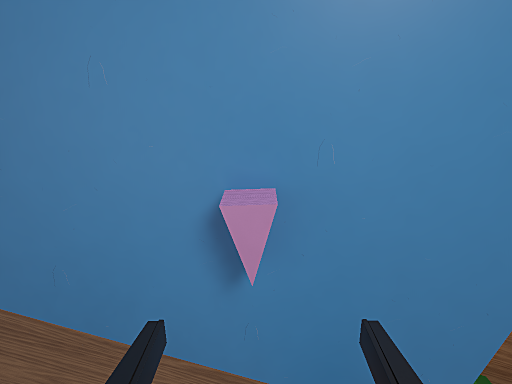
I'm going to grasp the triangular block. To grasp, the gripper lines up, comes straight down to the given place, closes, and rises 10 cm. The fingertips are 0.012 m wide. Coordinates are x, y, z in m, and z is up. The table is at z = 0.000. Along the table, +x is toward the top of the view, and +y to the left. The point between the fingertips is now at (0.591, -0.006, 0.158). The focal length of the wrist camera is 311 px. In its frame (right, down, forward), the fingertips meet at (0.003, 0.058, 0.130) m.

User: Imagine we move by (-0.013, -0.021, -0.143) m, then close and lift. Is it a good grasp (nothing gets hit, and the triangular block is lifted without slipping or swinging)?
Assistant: No.

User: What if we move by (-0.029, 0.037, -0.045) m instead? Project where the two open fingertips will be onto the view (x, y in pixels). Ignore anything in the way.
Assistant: (129, 314) and (267, 314)

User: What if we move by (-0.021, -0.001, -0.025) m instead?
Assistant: (184, 330) and (342, 330)

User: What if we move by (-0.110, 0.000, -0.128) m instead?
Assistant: (216, 327) and (305, 327)
